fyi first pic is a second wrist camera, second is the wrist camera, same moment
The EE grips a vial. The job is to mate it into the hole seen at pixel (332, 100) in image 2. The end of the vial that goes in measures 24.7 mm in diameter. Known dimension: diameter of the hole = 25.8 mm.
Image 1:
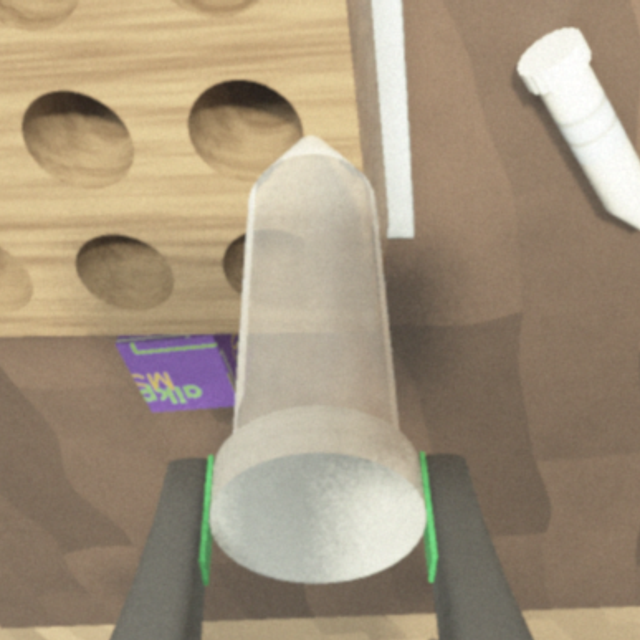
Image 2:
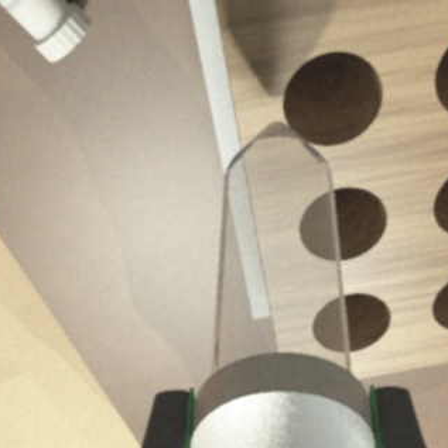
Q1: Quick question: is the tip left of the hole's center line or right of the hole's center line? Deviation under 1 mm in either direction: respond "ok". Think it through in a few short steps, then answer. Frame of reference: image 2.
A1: Tip at [277, 132], hole at [332, 100]
Gap along the axis ≈ 8.8 mm
Pushed straight in, it lands at [272, 115]
Its miss has a component of 61.8 px left
Scale that way ≈ 3.97 px/mm
Offset = 61.8 / 3.97 = 15.6 mm
Final answer: left

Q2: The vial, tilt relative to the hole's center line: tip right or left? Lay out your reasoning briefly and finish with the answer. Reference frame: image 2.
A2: Tip at [277, 132]
50 mm back along its center line: [279, 263]
If it were straight, that would be at [309, 253]
The difference has a component of 32.2 px left
At about 4.96 px/mm, that's 32.2 / 4.96 = 6.5 mm
Its tail end leans asin(6.5 / 50) = 7° that way, so its tip points right
Final answer: right
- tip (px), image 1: [311, 149]
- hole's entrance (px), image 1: [245, 133]
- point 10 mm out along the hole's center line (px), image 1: [238, 159]
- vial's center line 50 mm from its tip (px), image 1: [313, 303]
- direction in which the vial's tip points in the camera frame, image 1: [0.00, -0.72, 0.70]
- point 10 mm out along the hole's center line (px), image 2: [340, 119]
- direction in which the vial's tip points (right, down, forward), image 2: [0.00, -0.72, 0.70]
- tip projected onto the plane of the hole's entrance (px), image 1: [315, 125]
